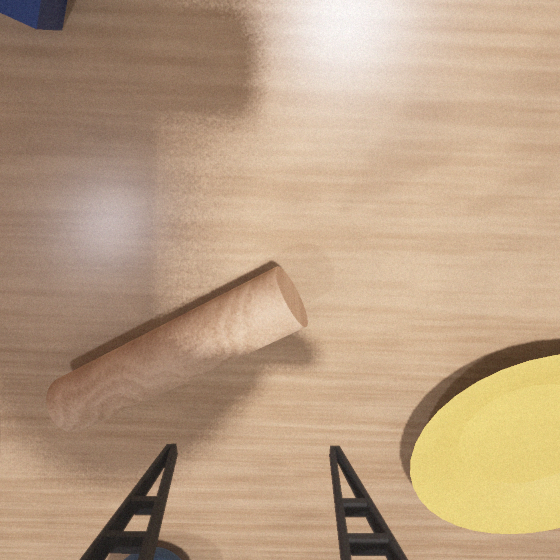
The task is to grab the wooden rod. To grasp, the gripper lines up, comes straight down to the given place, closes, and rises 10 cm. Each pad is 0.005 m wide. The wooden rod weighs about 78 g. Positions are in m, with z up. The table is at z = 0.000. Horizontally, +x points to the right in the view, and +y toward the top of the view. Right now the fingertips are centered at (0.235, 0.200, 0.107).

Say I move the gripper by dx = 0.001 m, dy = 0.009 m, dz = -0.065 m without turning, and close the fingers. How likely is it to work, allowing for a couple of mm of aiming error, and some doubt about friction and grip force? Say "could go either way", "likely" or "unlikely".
unlikely

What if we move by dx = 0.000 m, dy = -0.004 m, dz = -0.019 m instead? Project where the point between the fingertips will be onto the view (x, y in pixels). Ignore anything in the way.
(256, 415)

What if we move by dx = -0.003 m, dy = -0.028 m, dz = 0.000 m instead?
(247, 503)
